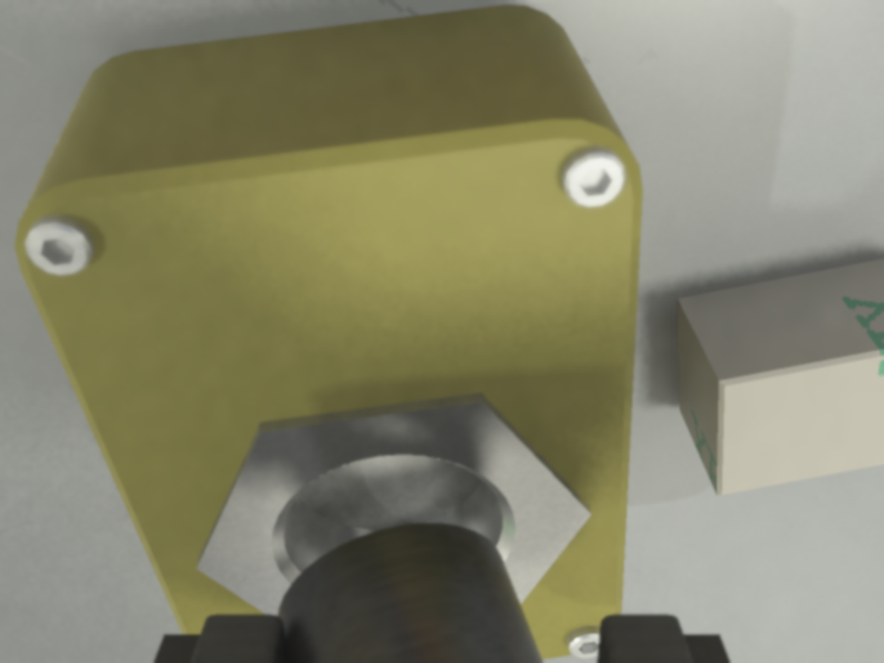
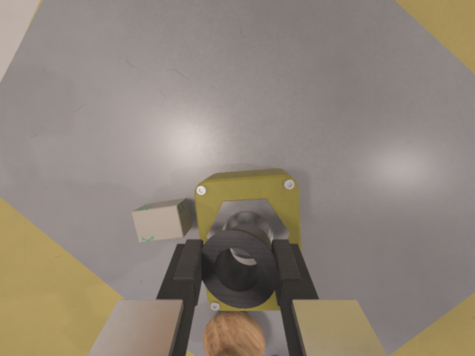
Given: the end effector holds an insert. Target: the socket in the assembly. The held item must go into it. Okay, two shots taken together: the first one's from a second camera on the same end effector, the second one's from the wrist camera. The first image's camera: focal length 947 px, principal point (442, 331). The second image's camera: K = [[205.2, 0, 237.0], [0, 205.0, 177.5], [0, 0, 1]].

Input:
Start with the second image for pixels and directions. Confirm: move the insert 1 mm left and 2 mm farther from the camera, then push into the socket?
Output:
No. That move goes the wrong way. Swing the insert's rear end 10° right, pivoting on its leading end. Move the insert 1 mm left and 2 mm closer to the camera. Then slide it straight in.
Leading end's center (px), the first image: (393, 599)
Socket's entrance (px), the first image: (395, 541)
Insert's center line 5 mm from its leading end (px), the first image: (404, 636)
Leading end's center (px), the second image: (247, 247)
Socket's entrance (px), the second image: (247, 235)
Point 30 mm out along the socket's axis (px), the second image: (243, 264)
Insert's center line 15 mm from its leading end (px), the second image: (240, 261)
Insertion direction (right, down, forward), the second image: [0.10, -0.16, 0.98]
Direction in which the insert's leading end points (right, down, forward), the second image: [0.27, -0.11, 0.96]
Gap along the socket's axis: 10 mm
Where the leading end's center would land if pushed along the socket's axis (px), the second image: (248, 238)
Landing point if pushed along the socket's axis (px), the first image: (388, 530)
